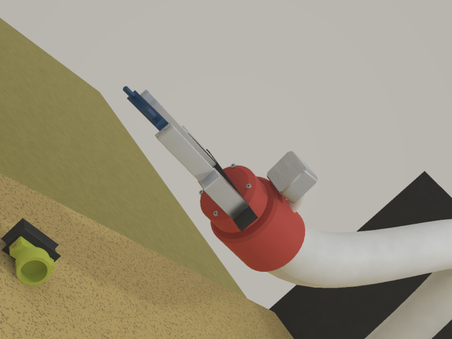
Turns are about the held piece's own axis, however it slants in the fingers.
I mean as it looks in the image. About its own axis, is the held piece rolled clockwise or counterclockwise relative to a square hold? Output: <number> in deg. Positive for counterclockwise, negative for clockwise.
7
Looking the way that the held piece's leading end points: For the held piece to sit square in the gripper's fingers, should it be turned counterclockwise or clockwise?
Counterclockwise
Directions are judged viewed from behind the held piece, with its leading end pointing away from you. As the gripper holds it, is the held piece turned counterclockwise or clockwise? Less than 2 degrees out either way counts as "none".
Clockwise
